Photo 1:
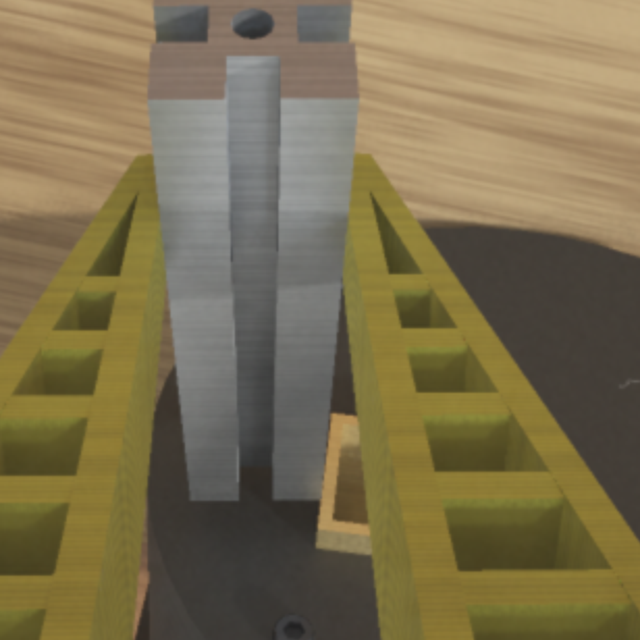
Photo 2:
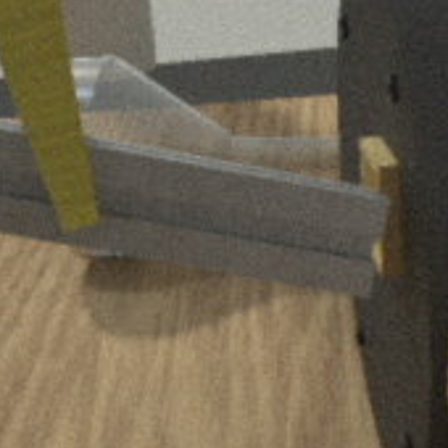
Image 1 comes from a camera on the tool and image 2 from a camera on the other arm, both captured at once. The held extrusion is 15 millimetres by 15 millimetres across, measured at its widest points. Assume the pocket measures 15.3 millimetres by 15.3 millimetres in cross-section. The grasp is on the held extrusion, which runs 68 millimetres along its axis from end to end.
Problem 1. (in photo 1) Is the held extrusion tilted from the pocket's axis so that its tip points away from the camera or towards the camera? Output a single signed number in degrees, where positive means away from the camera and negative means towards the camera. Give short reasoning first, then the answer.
Tip at [255, 441]
50 mm back along its center line: [253, 178]
If it were straight, that would be at [274, 74]
The difference has a component of 86.1 px towards the camera
At about 6.06 px/mm, that's 86.1 / 6.06 = 14.2 mm
Its rear end leans asin(14.2 / 50) = 16° that way, so its tip points away from the camera
Answer: 16
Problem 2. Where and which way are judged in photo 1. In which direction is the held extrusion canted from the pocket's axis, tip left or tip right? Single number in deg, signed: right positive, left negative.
0
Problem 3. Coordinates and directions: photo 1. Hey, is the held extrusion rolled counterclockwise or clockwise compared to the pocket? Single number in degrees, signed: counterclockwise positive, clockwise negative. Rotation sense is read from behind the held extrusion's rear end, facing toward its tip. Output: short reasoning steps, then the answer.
Across its tip, its midline runs from [192, 441] to [318, 440]
Matched to the pocket, that would run from [193, 433] to [318, 449]
So it's rolled about 8° counterclockwise
Answer: 8
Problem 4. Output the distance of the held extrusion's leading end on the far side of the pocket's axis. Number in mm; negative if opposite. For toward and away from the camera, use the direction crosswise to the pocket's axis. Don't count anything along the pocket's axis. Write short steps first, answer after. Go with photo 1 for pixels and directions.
Photo 1: tip at [255, 441], pocket at [401, 478]
Photo 2: tip at [370, 242], pocket at [371, 206]
Let g be the gap along the axis, d the offset away from photo 1's camera, and s the offset to the right in photo 1
s ≈ -17.7 mm
In photo 1 it looks 1.2 mm out along the axis: 0.67 g + 0.74 d + 0.06 s = 1.2
In photo 2 it looks 0.6 mm out along the axis: 0.99 g + 0.04 d + 0.13 s = 0.6
Solving: g = 2.9 mm, d = 0.4 mm
Answer: 0.4
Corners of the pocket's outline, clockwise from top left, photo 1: [343, 423], [466, 439], [466, 537], [332, 520]
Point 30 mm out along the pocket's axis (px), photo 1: [432, 284]
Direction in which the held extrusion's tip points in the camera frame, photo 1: [-0.01, 0.59, 0.81]
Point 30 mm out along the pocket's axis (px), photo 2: [189, 225]
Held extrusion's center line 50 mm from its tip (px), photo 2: [48, 183]
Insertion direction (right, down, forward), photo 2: [0.99, -0.11, 0.04]
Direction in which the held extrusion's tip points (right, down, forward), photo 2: [0.98, 0.16, 0.15]
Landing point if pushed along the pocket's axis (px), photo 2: [389, 240]
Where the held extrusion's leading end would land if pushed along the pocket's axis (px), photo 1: [254, 458]
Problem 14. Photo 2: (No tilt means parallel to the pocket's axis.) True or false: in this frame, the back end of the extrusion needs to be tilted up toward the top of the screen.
False
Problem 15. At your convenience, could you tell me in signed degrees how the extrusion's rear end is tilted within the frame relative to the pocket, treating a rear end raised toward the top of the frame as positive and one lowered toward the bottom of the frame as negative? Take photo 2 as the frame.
+16°
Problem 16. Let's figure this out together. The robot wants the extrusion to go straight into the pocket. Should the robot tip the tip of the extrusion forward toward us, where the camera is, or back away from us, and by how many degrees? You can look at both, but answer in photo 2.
Forward toward us, 5 degrees.
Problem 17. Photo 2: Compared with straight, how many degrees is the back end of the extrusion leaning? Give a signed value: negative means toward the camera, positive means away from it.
-5°
